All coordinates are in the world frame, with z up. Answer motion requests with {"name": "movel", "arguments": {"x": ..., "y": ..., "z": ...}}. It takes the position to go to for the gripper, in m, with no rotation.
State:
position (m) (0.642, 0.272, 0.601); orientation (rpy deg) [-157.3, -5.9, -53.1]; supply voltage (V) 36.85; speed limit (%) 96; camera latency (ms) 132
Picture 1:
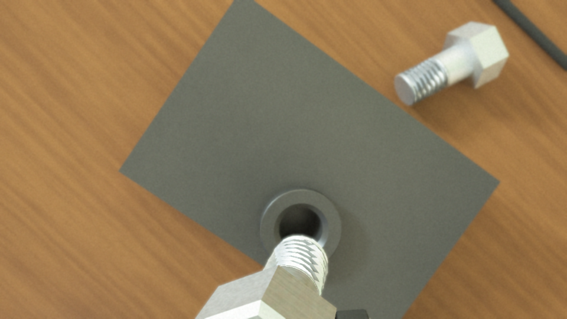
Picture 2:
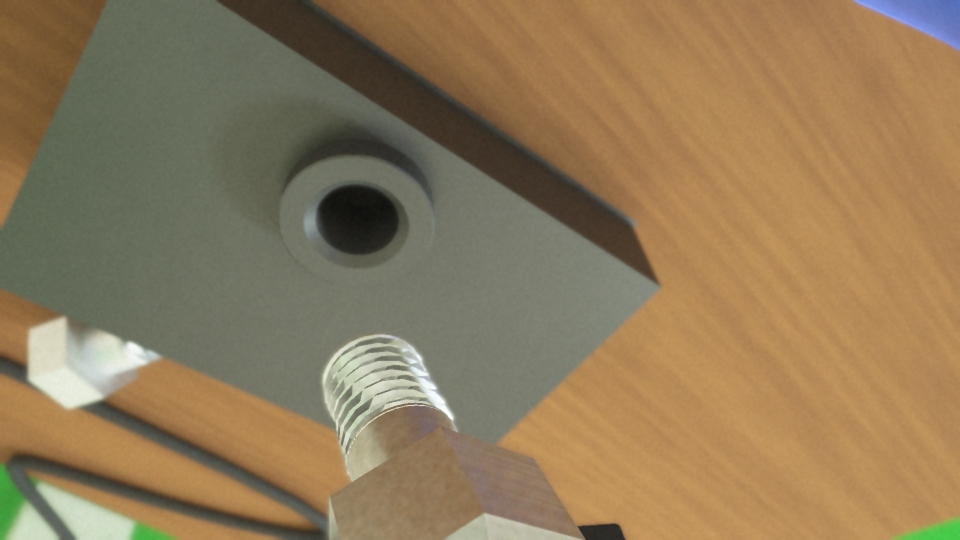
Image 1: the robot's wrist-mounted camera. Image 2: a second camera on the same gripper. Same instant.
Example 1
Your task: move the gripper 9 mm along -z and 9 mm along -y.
{"name": "movel", "arguments": {"x": 0.642, "y": 0.263, "z": 0.592}}
